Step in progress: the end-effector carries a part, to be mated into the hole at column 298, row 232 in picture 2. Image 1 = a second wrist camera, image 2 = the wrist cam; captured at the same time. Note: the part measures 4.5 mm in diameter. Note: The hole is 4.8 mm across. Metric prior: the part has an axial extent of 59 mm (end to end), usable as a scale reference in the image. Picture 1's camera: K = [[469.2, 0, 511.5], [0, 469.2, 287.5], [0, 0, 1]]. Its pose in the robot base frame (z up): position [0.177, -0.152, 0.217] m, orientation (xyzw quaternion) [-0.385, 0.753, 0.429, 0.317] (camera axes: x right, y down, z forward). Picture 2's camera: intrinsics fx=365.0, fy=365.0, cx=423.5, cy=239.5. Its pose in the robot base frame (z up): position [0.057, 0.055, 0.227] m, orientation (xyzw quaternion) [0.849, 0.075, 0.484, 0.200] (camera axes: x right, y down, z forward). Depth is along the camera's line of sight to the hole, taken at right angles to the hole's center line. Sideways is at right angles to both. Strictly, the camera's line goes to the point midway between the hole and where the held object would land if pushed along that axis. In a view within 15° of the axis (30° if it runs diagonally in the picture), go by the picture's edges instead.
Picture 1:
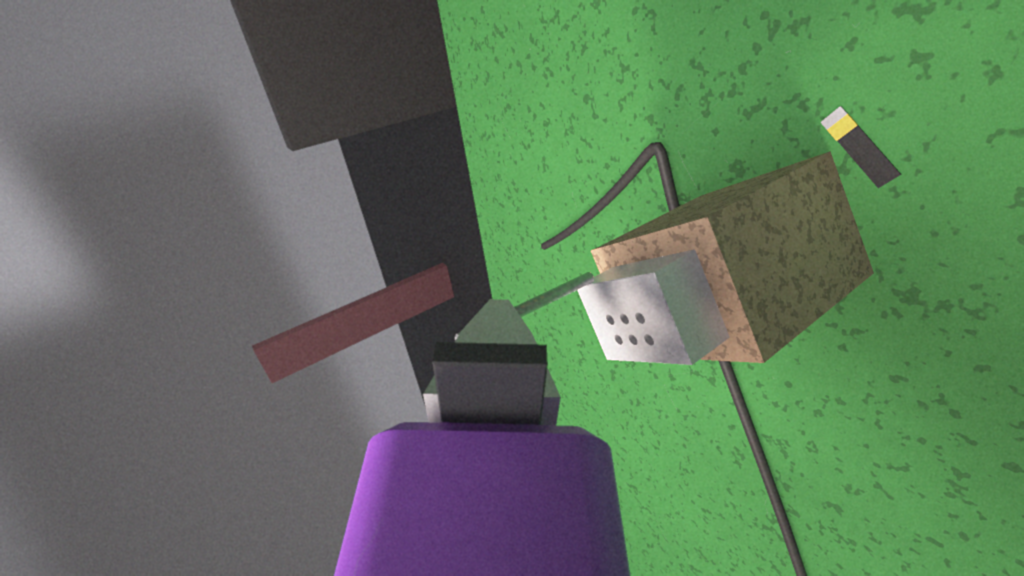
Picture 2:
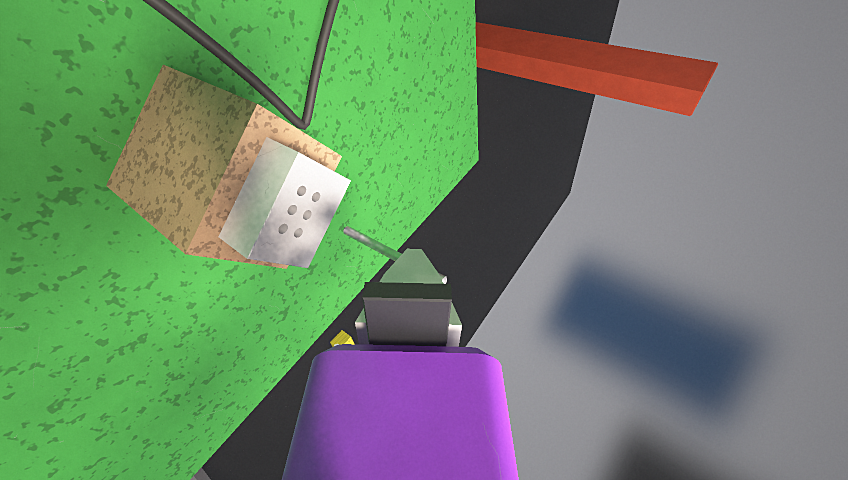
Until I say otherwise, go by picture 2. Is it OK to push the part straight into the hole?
No. Shift the part 13 mm down in the image and 19 mm towards the camera. Then push it straight in.
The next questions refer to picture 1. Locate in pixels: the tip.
(591, 276)
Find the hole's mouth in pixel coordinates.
(639, 318)
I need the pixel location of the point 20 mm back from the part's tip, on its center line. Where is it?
(550, 296)
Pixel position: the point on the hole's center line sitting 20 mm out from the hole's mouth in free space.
(601, 341)
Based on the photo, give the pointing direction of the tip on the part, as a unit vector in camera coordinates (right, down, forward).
[0.83, -0.38, 0.41]
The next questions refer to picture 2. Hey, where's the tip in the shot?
(345, 229)
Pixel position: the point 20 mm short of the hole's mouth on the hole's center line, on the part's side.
(327, 251)
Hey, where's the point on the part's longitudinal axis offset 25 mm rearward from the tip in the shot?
(383, 249)
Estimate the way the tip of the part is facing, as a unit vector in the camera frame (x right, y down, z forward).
[-0.82, -0.39, 0.42]
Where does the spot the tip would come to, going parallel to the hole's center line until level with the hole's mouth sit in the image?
(336, 224)
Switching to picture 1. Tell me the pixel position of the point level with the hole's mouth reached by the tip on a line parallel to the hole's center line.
(603, 270)
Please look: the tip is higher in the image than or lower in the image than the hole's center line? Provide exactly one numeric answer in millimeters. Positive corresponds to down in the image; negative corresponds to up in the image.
-23
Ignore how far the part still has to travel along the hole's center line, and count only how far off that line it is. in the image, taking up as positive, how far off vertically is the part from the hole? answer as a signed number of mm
+23 mm
